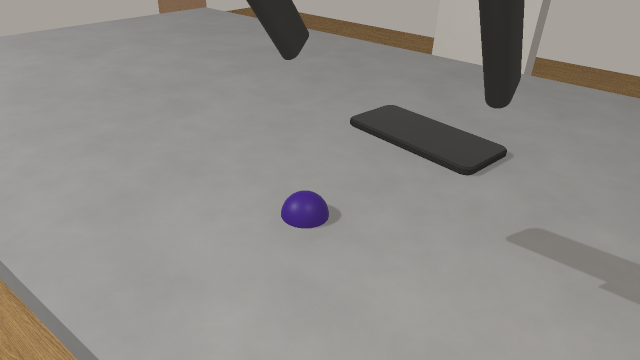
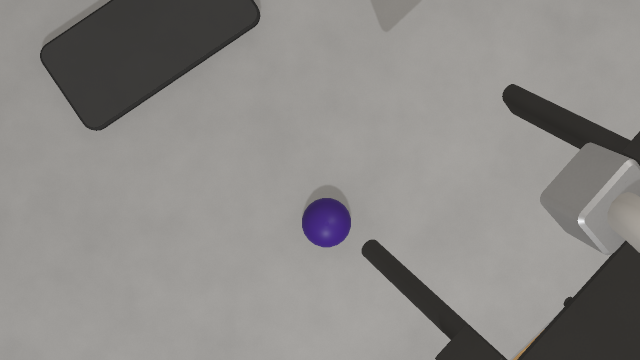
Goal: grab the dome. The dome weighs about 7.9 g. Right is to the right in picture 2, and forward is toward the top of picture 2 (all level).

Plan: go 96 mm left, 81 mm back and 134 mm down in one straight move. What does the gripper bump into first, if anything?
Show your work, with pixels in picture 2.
Path of the gripper's tip: (443, 175) to (284, 287)
Height above the table: 134 mm to 0 mm
After 169 mm, a finger hits the dome at (344, 224).
Answer: The dome
